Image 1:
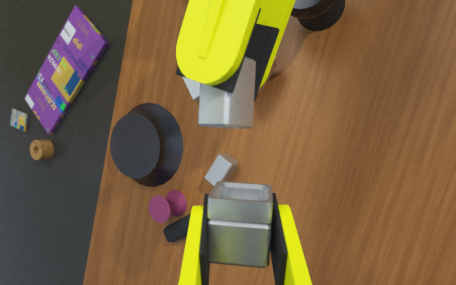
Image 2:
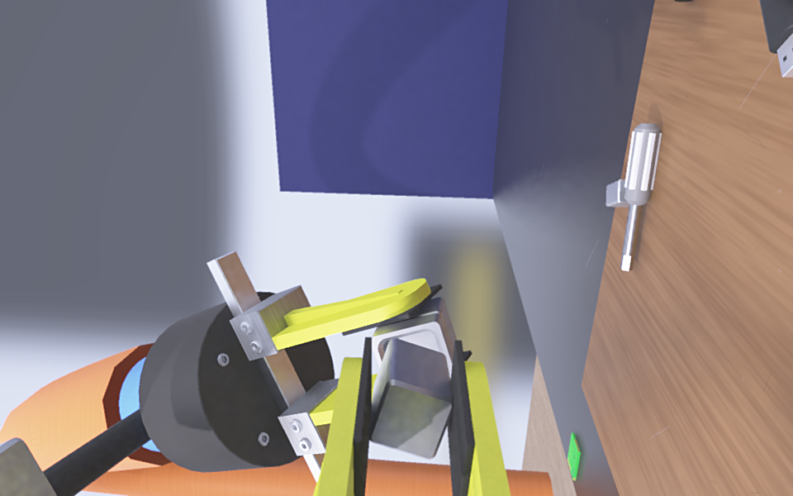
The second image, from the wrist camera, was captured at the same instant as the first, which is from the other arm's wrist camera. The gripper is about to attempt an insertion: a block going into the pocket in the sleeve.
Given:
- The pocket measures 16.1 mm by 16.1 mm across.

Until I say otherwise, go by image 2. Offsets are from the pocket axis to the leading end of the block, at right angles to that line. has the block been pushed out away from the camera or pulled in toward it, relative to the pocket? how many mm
pulled in toward the camera, 8.5 mm
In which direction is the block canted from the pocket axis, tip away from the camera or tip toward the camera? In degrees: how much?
Away, 4.3 degrees
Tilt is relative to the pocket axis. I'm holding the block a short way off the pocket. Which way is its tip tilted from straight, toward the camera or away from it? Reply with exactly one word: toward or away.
away
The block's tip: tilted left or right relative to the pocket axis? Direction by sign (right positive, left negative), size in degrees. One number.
-7.1
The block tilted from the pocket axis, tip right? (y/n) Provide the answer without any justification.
No
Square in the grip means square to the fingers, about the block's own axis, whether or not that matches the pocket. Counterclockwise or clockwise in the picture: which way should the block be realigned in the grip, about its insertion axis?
counterclockwise
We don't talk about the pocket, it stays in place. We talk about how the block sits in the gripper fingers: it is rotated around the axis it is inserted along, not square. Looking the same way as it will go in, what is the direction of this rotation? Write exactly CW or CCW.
CW
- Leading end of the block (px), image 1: (225, 127)
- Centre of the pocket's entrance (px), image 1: (242, 190)
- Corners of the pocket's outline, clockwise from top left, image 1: (223, 183), (264, 186), (264, 199), (216, 196)
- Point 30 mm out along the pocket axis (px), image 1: (245, 107)
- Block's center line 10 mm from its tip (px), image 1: (226, 100)
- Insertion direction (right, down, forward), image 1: [-0.03, 0.99, 0.15]
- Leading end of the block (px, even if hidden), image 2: (409, 371)
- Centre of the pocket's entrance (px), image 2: (413, 362)
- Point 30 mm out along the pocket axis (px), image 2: (399, 416)
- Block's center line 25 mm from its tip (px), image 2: (411, 421)
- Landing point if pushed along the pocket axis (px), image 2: (419, 336)
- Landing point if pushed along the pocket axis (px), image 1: (223, 186)
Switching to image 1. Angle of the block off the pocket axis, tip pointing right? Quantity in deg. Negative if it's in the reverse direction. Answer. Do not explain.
-0.9
